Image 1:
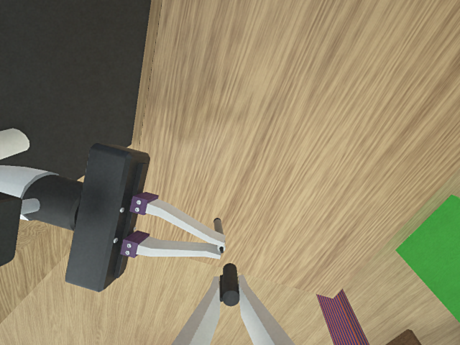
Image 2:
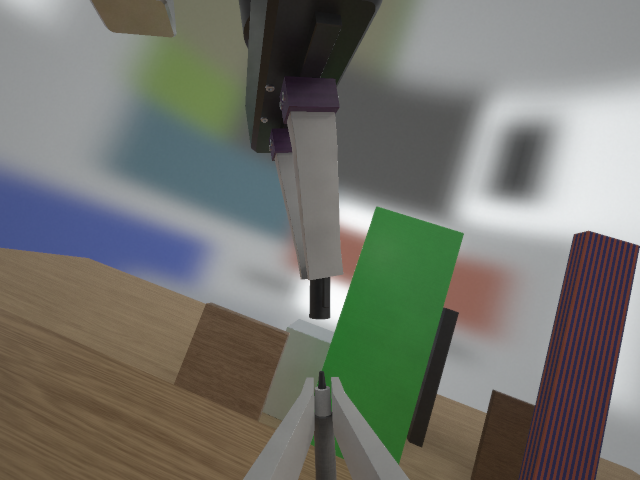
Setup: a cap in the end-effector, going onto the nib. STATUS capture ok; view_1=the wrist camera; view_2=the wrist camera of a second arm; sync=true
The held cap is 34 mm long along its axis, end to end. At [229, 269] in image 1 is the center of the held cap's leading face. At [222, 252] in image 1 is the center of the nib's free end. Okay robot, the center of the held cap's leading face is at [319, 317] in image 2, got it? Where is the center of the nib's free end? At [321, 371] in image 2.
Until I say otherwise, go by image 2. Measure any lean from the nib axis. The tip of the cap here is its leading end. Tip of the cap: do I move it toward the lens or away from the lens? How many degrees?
Toward the lens, 4°
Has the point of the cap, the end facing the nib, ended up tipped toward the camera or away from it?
Away from it
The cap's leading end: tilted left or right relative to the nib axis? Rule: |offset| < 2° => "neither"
Left
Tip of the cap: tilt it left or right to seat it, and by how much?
Right by 3°
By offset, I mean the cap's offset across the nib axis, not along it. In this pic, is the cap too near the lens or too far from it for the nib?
Too far
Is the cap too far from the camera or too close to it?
Too far from the camera, by 5 mm.
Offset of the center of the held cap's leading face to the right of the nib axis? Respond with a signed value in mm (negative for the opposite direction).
0
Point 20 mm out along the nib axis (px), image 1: [223, 262]
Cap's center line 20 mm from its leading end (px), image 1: [230, 284]
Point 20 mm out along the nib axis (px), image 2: [319, 334]
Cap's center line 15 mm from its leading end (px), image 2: [320, 292]
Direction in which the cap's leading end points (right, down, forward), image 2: [-0.01, 0.99, -0.13]
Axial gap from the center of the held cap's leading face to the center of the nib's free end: 29 mm
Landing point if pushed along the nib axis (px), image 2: [322, 369]
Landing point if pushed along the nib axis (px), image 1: [226, 253]
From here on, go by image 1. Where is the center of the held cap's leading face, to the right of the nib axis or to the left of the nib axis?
Right
